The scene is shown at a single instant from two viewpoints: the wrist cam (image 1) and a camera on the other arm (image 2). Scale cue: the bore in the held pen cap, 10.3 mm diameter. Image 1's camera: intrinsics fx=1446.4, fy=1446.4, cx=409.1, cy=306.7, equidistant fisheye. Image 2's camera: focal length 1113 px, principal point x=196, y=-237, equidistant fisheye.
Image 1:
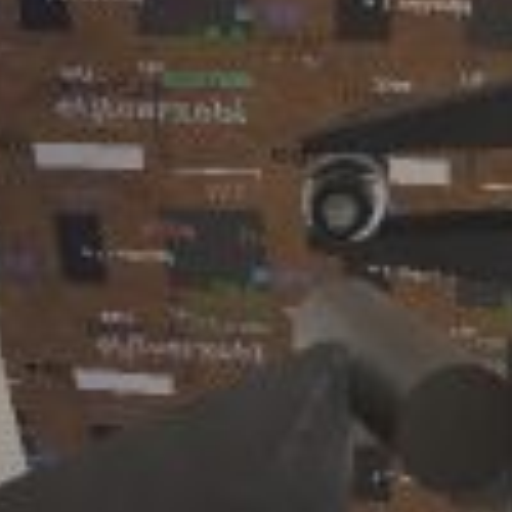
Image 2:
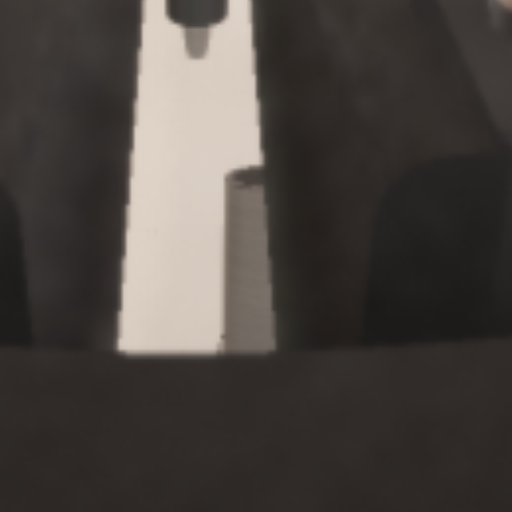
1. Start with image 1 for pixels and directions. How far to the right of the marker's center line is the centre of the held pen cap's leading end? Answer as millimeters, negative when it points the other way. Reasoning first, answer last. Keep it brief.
Leading end at x=343, y=328, marker at x=337, y=218
Gap along the axis ≈ 19.8 mm
Pushed straight on, it lands at x=351, y=293
Its miss has a component of 13.4 px right
Scale that way ≈ 7.46 px/mm
Offset = 13.4 / 7.46 = 1.8 mm
=> 1.8
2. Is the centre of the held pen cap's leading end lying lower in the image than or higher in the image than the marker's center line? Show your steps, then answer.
Leading end at x=343, y=328, marker at x=337, y=218
Gap along the axis ≈ 19.8 mm
Pushed straight on, it lands at x=351, y=293
Its miss has a component of 75.0 px toward the bottom of the picture
Scale that way ≈ 7.33 px/mm
Offset = 75.0 / 7.33 = 10.2 mm
=> Lower
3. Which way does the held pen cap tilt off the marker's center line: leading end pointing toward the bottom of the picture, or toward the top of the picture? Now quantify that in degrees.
1° down
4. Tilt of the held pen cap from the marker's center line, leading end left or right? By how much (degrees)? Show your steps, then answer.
Leading end at x=343, y=328
30 mm back along its center line: x=413, y=389
If it were straight, that would be at x=328, y=399
The difference has a component of 84.9 px right
At about 9.85 px/mm, that's 84.9 / 9.85 = 8.6 mm
Its back end leans asin(8.6 / 30) = 17° that way, so its leading end points left
=> 17° left
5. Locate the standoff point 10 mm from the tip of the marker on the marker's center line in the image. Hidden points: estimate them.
x=332, y=231
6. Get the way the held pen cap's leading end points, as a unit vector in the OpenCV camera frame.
[-0.28, -0.19, 0.94]
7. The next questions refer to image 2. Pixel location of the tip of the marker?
x=196, y=54
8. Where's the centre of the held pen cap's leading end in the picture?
x=267, y=176
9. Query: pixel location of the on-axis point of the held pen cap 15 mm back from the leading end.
x=265, y=270
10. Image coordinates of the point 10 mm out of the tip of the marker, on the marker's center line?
x=196, y=115
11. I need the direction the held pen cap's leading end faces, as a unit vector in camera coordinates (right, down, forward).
[0.01, -1.00, 0.07]
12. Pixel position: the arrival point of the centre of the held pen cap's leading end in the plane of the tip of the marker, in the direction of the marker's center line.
x=271, y=58
